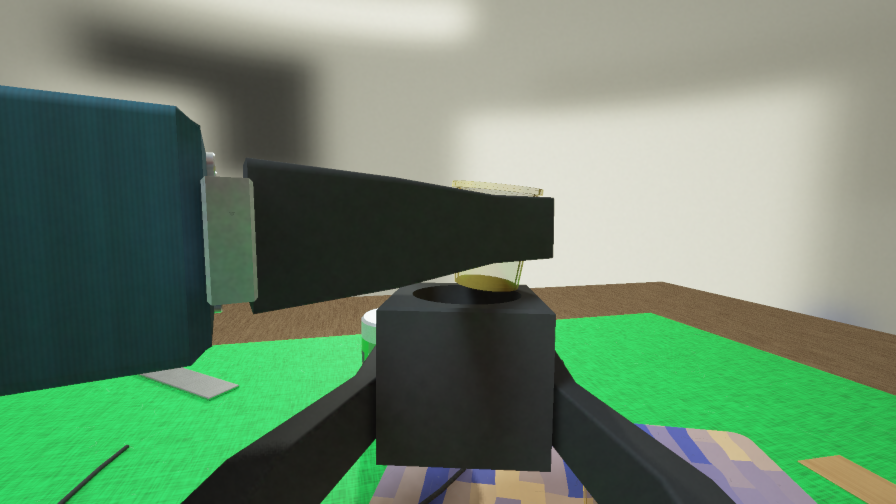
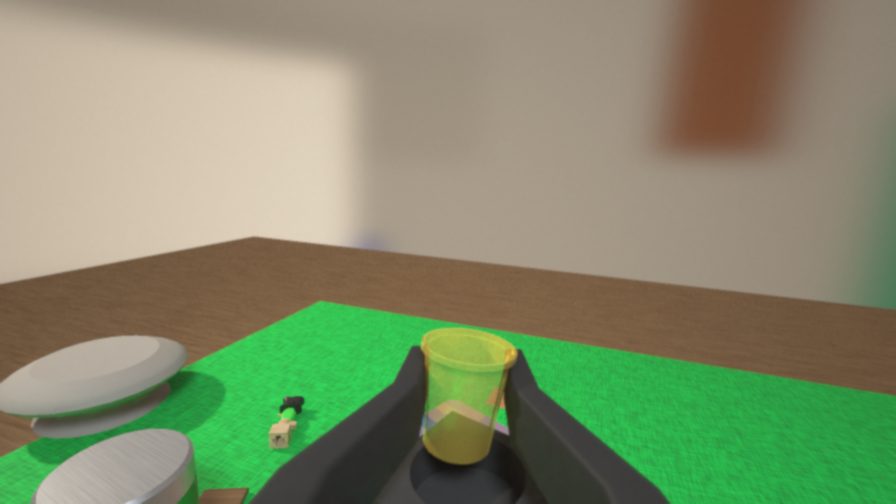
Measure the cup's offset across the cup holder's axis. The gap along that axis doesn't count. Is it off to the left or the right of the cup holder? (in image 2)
left

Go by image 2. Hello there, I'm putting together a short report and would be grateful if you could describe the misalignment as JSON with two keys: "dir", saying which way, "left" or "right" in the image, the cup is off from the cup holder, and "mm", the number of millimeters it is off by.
{"dir": "left", "mm": 4}

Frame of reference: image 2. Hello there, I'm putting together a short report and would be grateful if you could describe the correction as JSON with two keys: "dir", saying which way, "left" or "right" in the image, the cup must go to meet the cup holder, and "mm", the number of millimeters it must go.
{"dir": "right", "mm": 4}

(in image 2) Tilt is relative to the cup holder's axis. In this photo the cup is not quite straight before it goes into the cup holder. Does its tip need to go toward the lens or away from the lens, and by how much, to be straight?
Away from the lens, 3°

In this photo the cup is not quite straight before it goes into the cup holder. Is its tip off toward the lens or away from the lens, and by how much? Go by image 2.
Toward the lens, 3°

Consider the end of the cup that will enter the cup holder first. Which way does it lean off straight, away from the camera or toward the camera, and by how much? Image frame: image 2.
Toward the camera, 3°

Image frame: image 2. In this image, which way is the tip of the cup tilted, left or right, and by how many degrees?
Left, 6 degrees

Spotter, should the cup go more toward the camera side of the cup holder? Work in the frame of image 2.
Yes

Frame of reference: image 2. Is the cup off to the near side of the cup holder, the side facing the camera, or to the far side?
far
